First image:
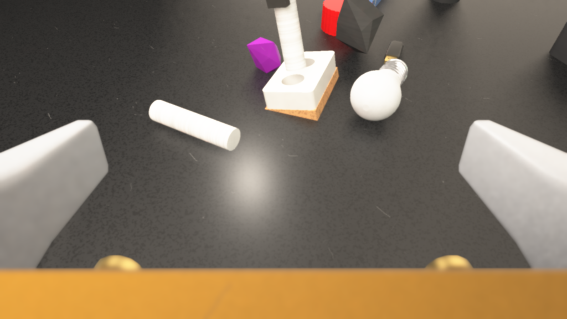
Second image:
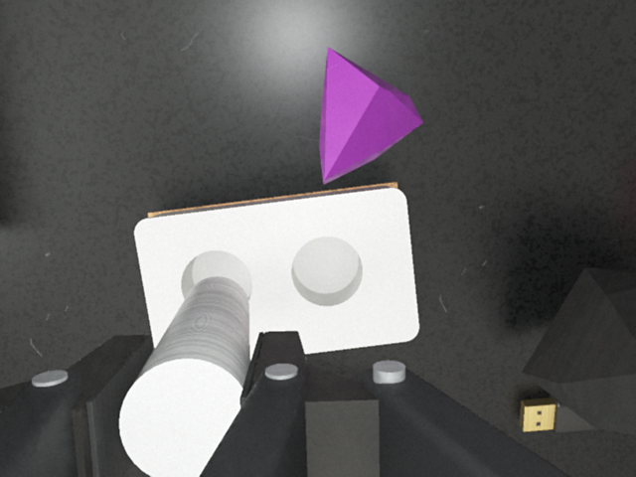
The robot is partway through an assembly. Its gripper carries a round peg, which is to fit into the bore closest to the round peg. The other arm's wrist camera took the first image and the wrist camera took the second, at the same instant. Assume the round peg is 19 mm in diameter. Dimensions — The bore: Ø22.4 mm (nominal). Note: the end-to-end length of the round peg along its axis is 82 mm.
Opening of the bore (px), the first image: [292, 79]
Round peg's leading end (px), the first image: [295, 67]
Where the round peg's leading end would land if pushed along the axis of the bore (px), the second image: [223, 298]
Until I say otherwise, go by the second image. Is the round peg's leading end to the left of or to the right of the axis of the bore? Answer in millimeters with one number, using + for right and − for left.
1.9
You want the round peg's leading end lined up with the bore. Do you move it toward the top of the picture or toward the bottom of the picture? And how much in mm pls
4.3 mm up
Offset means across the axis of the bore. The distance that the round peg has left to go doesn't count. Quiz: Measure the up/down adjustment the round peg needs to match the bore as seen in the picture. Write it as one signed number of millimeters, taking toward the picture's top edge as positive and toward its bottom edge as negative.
+4.3 mm
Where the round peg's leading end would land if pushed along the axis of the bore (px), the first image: [297, 78]
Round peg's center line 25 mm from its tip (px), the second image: [211, 328]
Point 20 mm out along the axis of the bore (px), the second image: [204, 302]
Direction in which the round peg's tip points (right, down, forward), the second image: [-0.13, -0.08, 0.99]
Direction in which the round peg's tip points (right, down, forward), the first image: [0.19, 0.84, 0.51]
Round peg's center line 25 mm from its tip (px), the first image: [291, 40]
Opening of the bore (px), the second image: [216, 285]
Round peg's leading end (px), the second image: [217, 308]
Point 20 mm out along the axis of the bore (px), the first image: [289, 59]
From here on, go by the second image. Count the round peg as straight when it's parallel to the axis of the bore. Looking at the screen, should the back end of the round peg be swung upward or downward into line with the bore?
downward
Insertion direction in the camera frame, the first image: [0.18, 0.76, 0.62]
